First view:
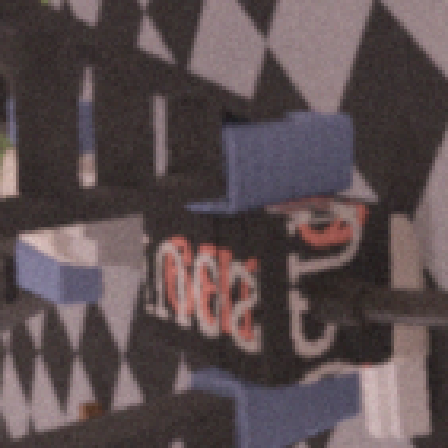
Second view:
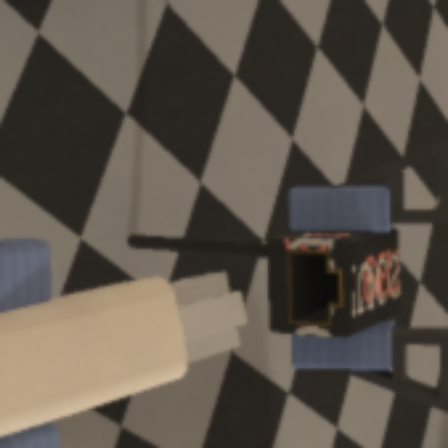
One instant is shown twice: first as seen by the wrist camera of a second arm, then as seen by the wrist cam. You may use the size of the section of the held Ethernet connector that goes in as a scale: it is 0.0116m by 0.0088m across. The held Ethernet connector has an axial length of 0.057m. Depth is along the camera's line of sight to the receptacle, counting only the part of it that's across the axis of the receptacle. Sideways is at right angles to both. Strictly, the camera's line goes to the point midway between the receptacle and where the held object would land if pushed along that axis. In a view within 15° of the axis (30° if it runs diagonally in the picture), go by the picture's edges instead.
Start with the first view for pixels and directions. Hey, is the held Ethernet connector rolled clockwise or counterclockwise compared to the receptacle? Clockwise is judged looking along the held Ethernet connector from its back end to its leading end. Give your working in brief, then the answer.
Across its leading end, its midline runs from [118, 268] to [128, 182]
Matched to the receptacle, that would run from [126, 268] to [121, 182]
So it's rolled about 11° counterclockwise
Answer: Counterclockwise
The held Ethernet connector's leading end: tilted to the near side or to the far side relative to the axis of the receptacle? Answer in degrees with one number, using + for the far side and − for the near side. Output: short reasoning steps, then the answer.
Leading end at [123, 225]
10 mm back along its center line: [104, 218]
If it were straight, that would be at [92, 215]
The difference has a component of 11.3 px to the far side
At about 6.36 px/mm, that's 11.3 / 6.36 = 1.8 mm
Its back end leans asin(1.8 / 10) = 10° that way, so its leading end points to the near side
Answer: -10
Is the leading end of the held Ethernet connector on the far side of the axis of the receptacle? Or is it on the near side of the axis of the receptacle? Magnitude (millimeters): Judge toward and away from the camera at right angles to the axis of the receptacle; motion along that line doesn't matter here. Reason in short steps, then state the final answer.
The first view: leading end at [123, 225], receptacle at [208, 260]
The second view: leading end at [218, 310], receptacle at [309, 287]
Let g be the gap along the axis, d the offset away from the first view's camera, and s the offset downward in the first view
s ≈ -1.0 mm
In the first view it looks 12.2 mm out along the axis: 0.52 g - 0.85 d - 0.01 s = 12.2
In the second view it looks 14.5 mm out along the axis: 0.45 g + 0.89 d - 0.05 s = 14.5
Solving: g = 27.4 mm, d = 2.4 mm
Answer: Far side, 2.4 mm
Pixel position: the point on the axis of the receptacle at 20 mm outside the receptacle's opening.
[130, 236]
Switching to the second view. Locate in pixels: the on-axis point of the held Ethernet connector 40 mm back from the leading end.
[16, 366]
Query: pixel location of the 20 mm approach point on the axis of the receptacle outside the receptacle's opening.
[256, 304]
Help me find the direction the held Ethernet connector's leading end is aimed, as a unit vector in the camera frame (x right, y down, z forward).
[0.70, -0.08, 0.71]
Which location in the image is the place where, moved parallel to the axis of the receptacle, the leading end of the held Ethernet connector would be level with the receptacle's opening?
[295, 286]
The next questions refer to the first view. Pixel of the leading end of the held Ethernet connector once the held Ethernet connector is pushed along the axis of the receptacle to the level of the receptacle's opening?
[228, 256]
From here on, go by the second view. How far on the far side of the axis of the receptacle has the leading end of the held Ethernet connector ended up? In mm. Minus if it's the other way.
2.5
